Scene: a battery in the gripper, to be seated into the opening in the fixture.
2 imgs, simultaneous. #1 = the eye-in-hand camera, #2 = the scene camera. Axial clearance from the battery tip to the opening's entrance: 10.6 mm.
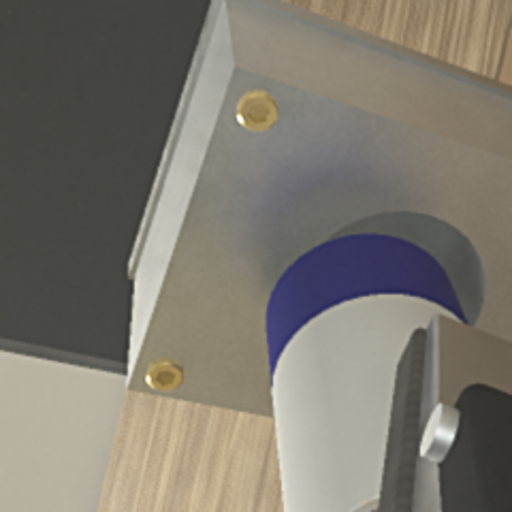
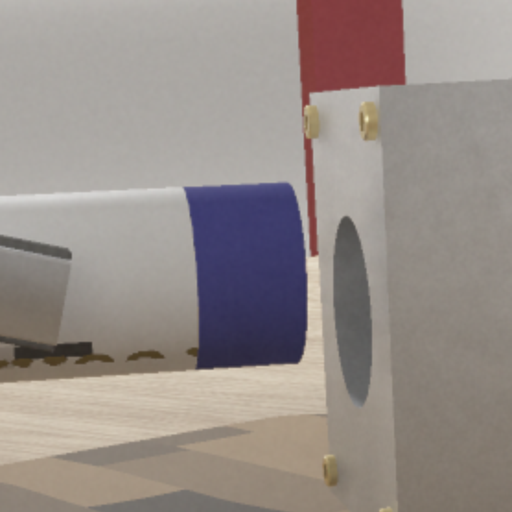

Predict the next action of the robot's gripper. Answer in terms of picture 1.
Move the battery 6.3 mm right and 4.9 mm away from the camera. Then slide it straight in.
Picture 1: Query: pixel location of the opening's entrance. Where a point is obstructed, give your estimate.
(393, 297)
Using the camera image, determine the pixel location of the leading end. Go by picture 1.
(362, 317)
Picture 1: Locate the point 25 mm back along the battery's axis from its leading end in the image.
(384, 404)
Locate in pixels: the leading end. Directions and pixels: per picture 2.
(293, 273)
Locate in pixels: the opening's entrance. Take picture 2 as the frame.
(351, 312)
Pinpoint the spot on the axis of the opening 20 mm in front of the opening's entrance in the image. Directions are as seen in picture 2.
(245, 320)
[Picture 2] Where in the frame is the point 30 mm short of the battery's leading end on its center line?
(131, 282)
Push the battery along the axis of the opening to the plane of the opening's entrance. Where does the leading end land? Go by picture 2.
(349, 269)
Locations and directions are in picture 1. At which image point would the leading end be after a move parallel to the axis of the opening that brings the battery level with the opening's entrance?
(353, 286)
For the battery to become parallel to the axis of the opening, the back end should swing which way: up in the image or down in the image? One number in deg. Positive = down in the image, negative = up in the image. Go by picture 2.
1
